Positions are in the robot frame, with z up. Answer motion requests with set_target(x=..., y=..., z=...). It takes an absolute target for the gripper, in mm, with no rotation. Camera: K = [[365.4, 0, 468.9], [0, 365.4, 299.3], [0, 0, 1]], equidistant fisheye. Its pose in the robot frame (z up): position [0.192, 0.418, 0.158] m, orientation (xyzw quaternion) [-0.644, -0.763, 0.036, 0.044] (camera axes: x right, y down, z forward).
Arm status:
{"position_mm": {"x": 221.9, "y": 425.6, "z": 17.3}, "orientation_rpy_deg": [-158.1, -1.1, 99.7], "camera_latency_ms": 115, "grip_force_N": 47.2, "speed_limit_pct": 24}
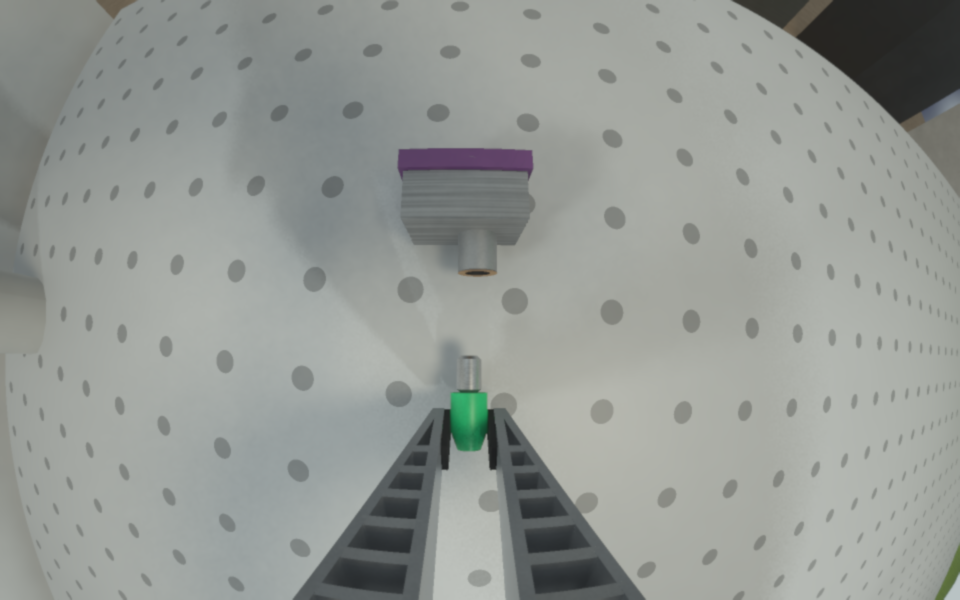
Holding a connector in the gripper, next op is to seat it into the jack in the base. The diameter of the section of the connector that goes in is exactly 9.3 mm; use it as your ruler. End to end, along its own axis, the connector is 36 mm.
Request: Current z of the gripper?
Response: 17.3 mm
